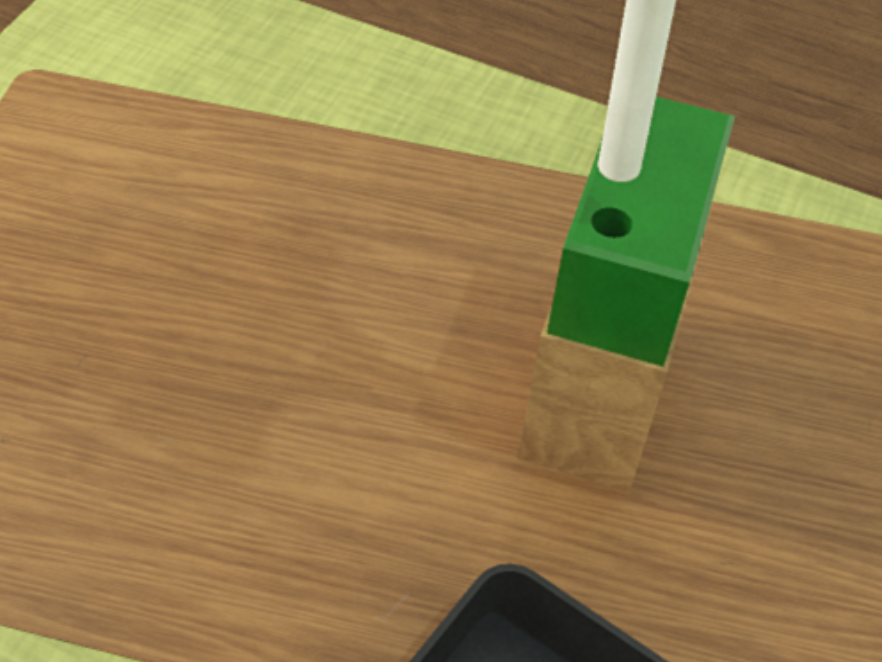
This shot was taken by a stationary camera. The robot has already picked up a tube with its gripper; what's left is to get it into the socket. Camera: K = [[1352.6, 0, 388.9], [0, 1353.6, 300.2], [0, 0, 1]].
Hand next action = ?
Shift the tube 1 mm right and 2 mm closer to the camera. Then slide it straight in.
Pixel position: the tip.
(619, 166)
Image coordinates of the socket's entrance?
(611, 222)
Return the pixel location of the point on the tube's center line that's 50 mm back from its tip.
(646, 26)
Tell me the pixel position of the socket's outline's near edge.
(608, 237)
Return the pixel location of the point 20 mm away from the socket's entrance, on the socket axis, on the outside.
(622, 173)
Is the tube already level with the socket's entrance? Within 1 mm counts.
no
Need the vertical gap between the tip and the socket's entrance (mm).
21 mm
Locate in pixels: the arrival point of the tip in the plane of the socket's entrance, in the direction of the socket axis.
(608, 216)
